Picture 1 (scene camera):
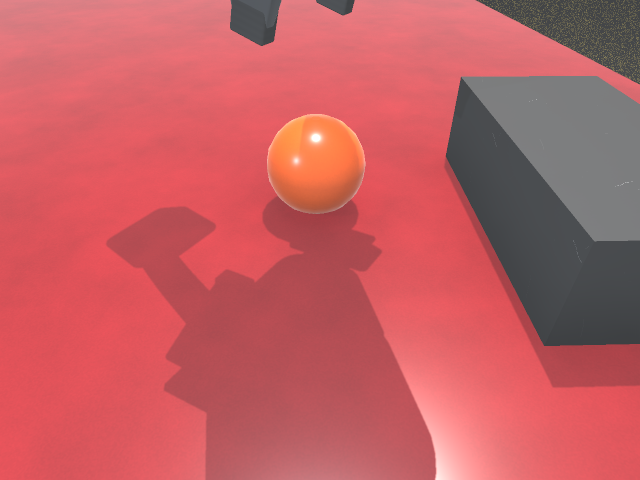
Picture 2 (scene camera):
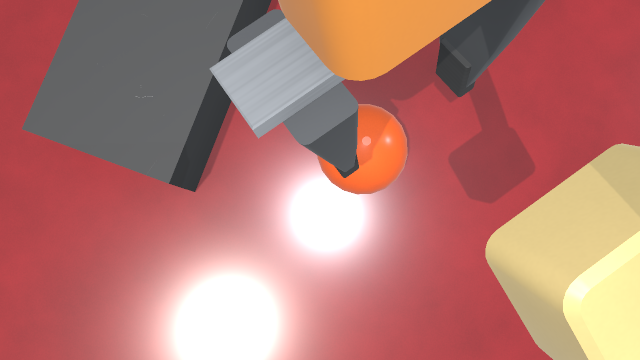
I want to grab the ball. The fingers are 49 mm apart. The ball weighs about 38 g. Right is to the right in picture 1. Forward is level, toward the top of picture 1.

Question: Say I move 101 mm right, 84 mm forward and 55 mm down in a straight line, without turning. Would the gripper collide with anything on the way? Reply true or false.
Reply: true
